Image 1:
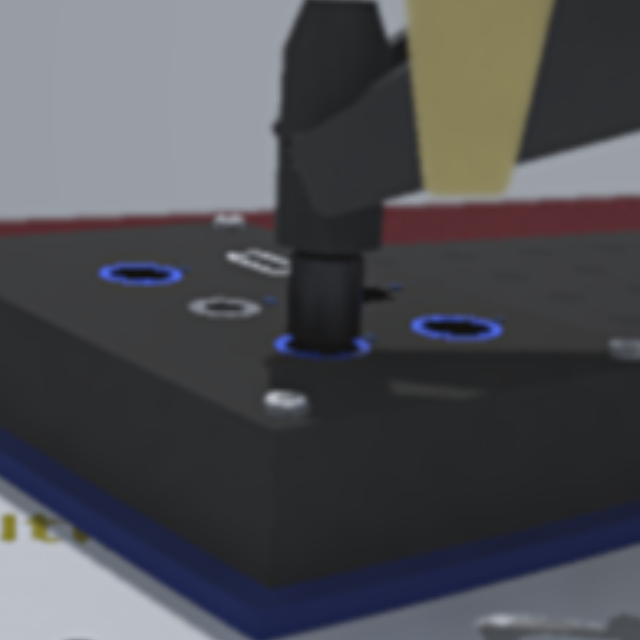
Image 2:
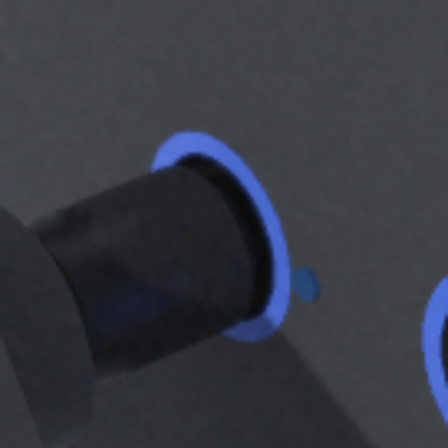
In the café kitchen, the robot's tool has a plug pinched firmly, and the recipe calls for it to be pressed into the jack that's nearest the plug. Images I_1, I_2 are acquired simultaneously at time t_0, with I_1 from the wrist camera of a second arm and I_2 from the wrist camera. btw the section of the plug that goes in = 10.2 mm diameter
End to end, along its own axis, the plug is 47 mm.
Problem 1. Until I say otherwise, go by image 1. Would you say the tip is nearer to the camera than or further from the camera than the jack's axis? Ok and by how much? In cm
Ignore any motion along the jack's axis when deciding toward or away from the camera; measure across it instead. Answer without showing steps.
0.00 cm

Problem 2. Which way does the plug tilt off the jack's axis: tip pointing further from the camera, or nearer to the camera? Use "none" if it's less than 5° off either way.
none

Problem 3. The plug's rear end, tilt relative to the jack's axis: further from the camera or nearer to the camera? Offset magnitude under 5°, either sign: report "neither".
neither
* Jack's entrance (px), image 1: x=322, y=346
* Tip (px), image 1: x=323, y=345
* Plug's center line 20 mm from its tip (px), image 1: x=329, y=198
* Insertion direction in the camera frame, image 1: [-0.07, 0.99, 0.10]
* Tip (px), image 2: x=216, y=239
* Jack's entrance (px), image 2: x=218, y=237
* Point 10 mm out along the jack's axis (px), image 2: x=77, y=297
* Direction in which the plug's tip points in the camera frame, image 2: [0.88, -0.36, 0.32]
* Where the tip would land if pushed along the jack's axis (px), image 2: x=219, y=238
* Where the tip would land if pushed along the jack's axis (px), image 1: x=323, y=346
